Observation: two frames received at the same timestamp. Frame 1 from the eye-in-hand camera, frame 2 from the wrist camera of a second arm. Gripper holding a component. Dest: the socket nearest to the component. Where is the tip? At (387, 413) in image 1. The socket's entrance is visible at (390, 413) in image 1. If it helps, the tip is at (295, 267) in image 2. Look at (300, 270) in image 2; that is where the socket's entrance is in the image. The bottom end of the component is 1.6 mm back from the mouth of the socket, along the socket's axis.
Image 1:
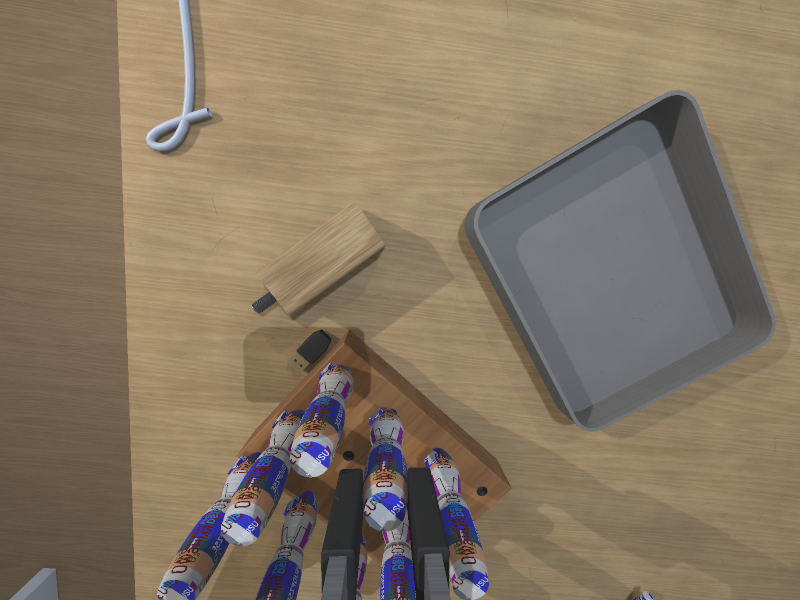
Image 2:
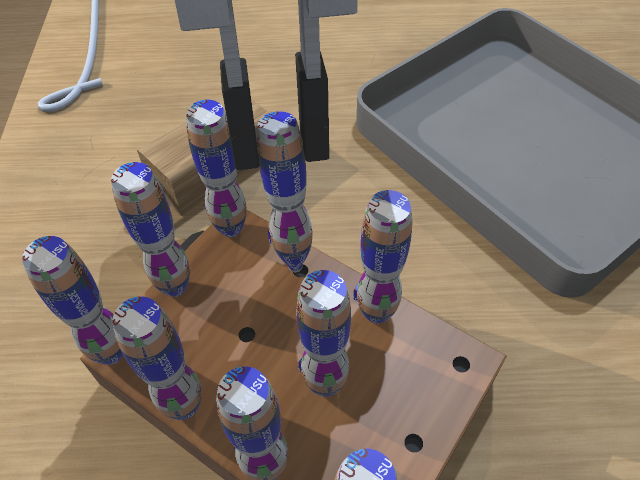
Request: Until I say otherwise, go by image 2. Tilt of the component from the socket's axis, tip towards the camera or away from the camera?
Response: Towards
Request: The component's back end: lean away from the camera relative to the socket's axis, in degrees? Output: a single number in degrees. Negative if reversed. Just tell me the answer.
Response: 7.4
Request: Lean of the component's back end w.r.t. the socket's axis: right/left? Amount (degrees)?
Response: 1.5° left
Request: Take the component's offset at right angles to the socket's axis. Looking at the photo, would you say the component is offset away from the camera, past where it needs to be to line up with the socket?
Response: Yes
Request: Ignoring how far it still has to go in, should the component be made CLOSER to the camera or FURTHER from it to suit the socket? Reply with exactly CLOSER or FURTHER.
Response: CLOSER
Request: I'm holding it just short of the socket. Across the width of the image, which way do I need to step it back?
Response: To the right.
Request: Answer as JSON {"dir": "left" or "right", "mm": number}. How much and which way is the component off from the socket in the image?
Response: {"dir": "left", "mm": 2.2}
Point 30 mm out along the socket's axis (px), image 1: (391, 444)
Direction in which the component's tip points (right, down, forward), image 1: [0.00, -0.04, 1.00]
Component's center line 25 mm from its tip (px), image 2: (291, 230)
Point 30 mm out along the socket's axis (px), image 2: (297, 233)
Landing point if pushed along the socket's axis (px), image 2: (295, 269)
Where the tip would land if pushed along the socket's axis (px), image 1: (387, 412)
